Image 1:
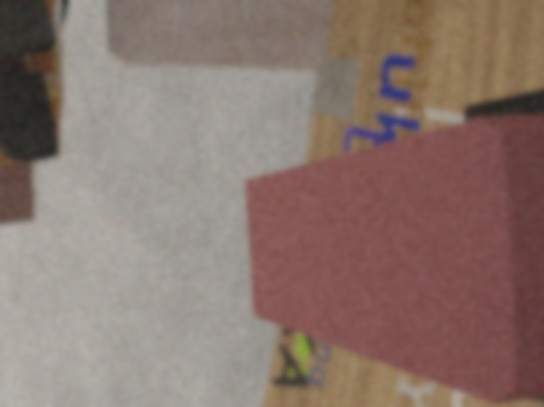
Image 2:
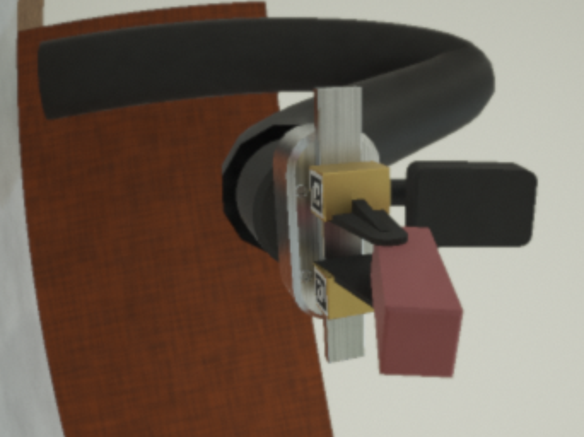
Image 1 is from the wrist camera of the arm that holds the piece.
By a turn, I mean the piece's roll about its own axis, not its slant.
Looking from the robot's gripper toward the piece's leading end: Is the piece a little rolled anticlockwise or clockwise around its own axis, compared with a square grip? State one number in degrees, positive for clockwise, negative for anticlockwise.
-5

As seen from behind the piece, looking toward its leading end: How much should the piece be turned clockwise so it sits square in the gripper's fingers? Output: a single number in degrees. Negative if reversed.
5

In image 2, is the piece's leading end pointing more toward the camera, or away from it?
Toward

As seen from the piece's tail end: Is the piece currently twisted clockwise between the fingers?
No
